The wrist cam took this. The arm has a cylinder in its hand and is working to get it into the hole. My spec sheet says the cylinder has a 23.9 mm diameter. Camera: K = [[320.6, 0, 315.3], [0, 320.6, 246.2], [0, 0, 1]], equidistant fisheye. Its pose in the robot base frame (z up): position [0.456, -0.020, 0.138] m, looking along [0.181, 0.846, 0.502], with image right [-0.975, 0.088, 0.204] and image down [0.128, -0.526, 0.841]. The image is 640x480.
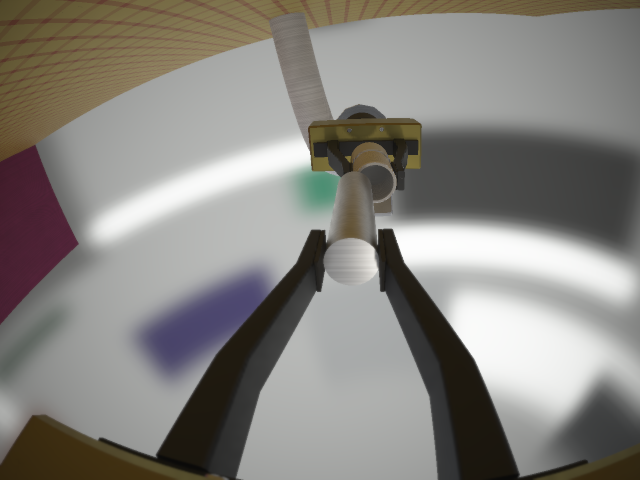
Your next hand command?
Shift the cylinder 15 mm to the right. Then push it straight in.

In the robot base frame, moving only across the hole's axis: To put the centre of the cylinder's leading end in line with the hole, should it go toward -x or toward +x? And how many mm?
15 mm -x

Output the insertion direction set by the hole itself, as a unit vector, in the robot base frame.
[0.00, 1.00, 0.03]

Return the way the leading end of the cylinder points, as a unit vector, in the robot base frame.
[-0.02, 1.00, 0.05]

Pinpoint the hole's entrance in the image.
[375, 183]

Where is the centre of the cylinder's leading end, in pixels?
[354, 187]

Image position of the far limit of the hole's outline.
[377, 200]

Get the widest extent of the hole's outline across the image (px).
37

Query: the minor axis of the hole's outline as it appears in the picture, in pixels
35

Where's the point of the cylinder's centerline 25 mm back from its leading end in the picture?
[354, 200]

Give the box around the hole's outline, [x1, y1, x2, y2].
[356, 165, 393, 200]

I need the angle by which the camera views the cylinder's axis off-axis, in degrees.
19

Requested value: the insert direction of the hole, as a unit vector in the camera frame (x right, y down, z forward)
[0.09, -0.50, 0.86]

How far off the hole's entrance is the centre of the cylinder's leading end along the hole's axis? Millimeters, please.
2 mm

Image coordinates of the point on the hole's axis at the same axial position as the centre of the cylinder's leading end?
[375, 184]

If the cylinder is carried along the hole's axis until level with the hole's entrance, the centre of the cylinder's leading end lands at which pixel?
[354, 186]
